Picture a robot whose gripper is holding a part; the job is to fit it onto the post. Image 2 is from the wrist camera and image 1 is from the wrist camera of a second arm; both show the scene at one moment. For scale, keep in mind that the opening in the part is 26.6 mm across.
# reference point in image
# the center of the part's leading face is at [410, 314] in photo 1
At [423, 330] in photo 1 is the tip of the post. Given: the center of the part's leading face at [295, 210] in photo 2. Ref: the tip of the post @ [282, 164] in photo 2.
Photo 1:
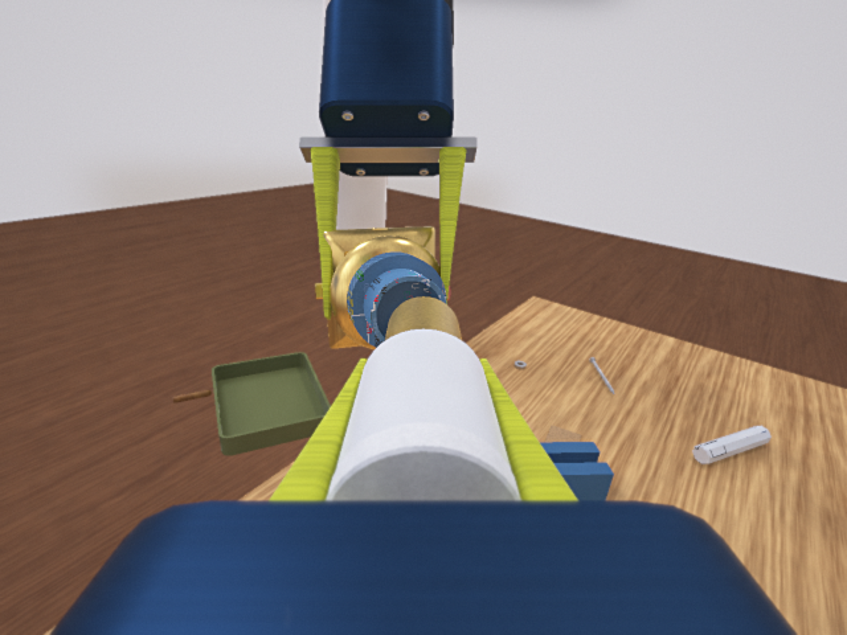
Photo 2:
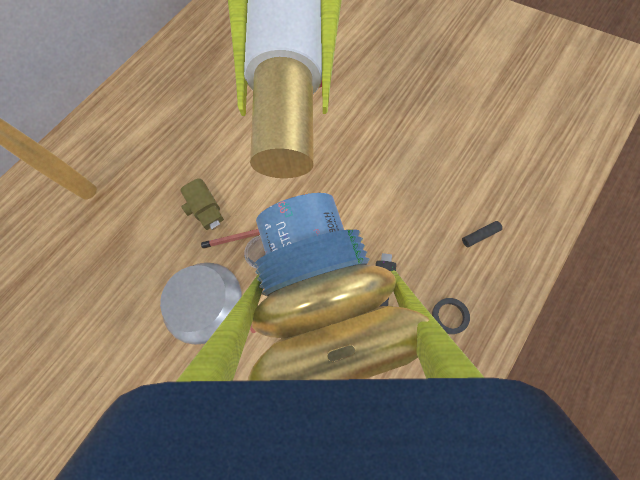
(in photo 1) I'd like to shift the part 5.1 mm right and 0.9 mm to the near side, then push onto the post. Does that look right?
Not yet. Tilt the part's rear end 17° right and 5° to the near side, pivoting on its leading end. Then make that move, and push it straight on.

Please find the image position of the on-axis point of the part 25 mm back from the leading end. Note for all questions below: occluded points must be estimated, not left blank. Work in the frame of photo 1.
[395, 300]

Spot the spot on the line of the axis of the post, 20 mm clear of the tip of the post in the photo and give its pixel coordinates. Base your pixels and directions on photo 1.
[423, 312]

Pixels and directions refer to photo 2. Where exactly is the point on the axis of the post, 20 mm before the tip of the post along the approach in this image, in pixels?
[281, 212]

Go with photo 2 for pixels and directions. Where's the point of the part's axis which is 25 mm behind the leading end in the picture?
[314, 271]

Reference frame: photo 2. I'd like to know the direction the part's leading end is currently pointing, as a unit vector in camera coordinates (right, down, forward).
[-0.30, -0.93, 0.19]

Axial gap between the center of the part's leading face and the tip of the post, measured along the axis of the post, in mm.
18.9 mm

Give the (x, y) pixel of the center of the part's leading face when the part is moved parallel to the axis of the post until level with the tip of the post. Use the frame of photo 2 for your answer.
[295, 165]

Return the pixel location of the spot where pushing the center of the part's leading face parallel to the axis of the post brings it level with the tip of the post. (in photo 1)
[408, 332]

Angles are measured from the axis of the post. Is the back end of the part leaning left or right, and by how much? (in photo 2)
Right, 17°

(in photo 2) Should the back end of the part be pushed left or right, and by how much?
Left, 17°
